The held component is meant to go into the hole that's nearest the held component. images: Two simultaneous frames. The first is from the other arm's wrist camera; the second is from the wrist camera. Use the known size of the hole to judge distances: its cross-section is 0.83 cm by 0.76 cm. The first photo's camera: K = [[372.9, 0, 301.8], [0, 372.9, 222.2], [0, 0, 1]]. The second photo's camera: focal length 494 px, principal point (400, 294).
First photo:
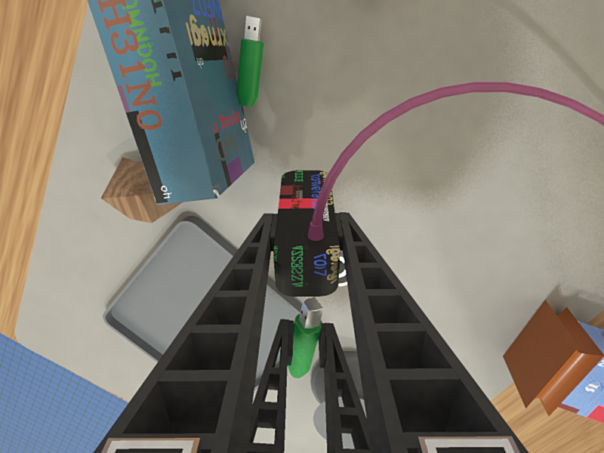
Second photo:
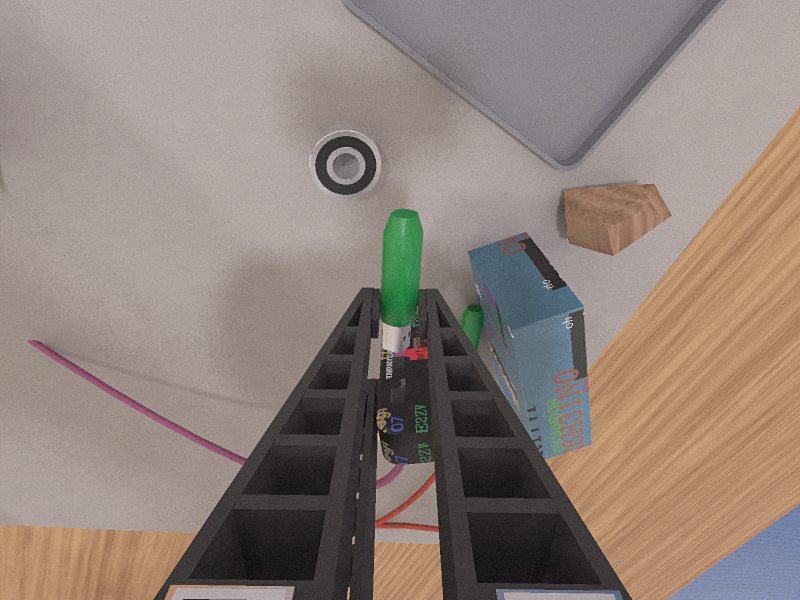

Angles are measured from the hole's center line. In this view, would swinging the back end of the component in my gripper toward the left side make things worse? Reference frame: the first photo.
Yes
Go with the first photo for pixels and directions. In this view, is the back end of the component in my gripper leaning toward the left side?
Yes
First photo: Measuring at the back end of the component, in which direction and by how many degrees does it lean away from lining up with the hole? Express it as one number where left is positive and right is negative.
+10°
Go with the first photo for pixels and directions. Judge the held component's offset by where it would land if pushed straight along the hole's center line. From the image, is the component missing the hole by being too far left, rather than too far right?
Yes
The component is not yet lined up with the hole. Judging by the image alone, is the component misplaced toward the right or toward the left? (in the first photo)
Toward the left
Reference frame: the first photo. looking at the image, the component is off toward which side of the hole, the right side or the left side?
the left side
